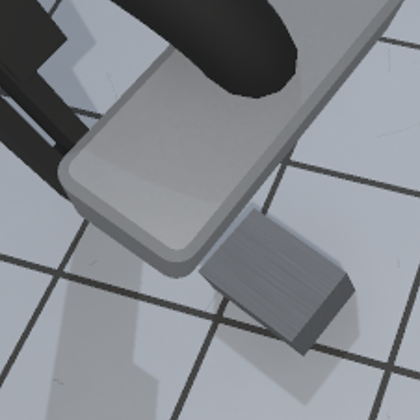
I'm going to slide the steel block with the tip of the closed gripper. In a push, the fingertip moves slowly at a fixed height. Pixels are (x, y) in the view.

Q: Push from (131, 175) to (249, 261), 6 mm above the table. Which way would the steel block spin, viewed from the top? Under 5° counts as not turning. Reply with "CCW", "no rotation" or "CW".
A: no rotation
